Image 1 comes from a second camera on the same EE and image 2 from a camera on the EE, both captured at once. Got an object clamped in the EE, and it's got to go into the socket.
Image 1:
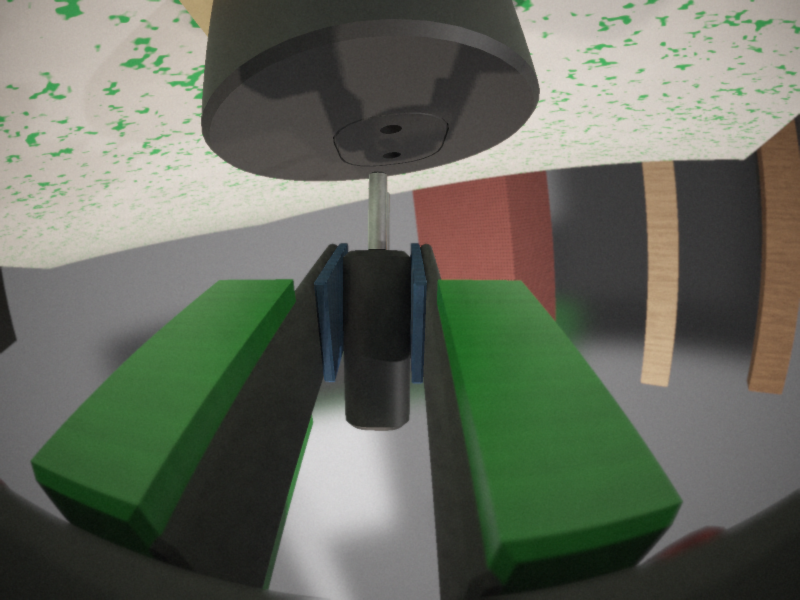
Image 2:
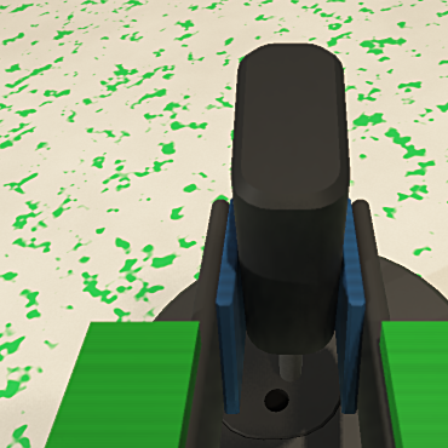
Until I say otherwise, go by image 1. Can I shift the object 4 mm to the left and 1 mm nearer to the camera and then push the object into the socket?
No. That move goes the wrong way. Tilt the object's rear end 7° to the right, pivoting on its leading end. Move the object 4 mm to the right and 1 mm nearer to the camera. Then guide it straight in.
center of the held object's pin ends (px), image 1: [380, 183]
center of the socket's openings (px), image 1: [391, 143]
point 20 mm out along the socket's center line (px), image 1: [400, 215]
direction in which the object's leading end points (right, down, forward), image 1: [0.01, -1.00, -0.05]
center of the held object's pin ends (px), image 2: [290, 331]
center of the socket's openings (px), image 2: [277, 360]
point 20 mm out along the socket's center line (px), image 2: [263, 313]
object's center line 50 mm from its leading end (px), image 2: [290, 162]
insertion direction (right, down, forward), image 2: [0.13, 0.56, 0.82]
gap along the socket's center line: 11 mm
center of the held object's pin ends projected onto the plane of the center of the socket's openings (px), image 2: [296, 355]
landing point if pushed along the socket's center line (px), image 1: [375, 146]
